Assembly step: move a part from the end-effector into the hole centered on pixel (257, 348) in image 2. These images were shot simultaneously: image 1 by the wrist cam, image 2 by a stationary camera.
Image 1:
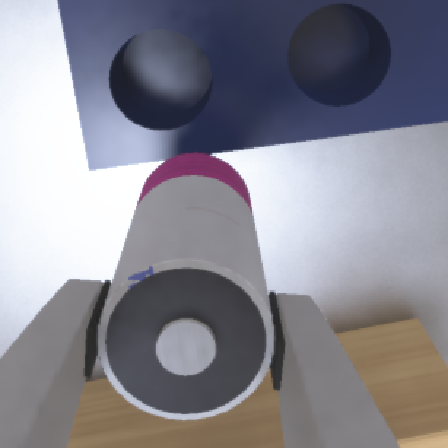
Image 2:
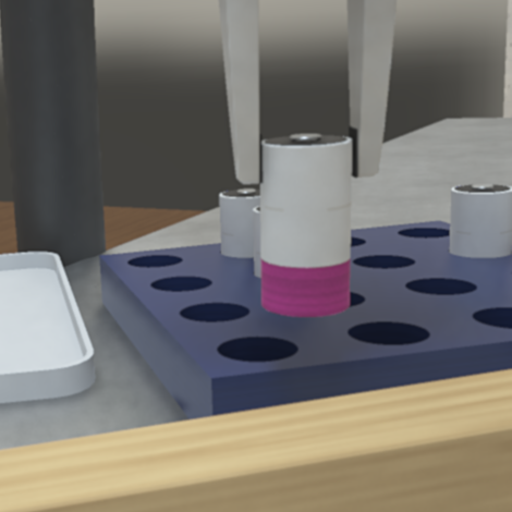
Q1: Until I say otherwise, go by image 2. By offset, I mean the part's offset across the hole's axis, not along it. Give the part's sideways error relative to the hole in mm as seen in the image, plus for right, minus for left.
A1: +15 mm

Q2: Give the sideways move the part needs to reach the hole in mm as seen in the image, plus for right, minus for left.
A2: -15 mm

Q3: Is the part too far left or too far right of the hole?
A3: right

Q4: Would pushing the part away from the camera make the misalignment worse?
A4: No
